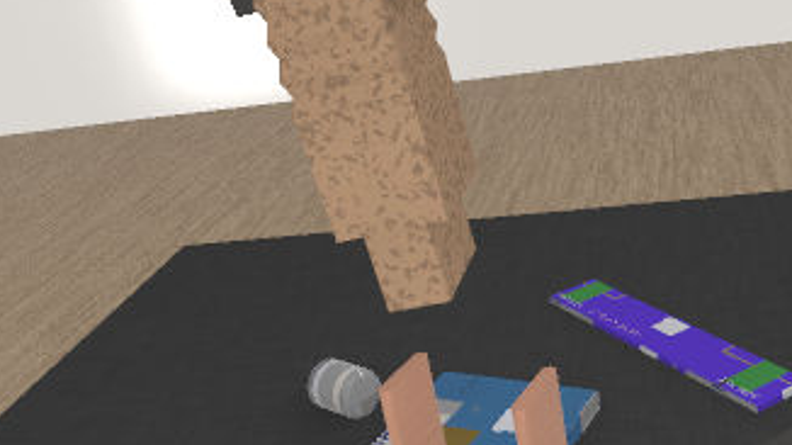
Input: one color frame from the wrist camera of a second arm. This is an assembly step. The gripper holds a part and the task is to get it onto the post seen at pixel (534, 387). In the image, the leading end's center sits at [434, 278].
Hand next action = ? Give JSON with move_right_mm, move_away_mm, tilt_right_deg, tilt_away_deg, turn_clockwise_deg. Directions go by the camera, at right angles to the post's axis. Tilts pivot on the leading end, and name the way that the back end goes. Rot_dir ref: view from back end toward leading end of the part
{"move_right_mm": 19.2, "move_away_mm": -15.5, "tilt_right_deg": 6, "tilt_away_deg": -3, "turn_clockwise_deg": 18}
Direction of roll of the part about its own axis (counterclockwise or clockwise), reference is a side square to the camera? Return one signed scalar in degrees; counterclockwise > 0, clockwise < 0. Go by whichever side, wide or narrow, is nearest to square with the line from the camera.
-19.1
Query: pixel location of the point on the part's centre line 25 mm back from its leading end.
[404, 183]
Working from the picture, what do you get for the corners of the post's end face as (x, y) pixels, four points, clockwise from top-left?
[544, 366], [558, 367], [523, 411], [508, 409]
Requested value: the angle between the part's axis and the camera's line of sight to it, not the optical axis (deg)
70.1
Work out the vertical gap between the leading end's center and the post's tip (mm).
26.3
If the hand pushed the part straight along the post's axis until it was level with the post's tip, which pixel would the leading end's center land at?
[453, 371]
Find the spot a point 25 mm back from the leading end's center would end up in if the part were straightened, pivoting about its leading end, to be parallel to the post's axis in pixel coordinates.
[415, 182]
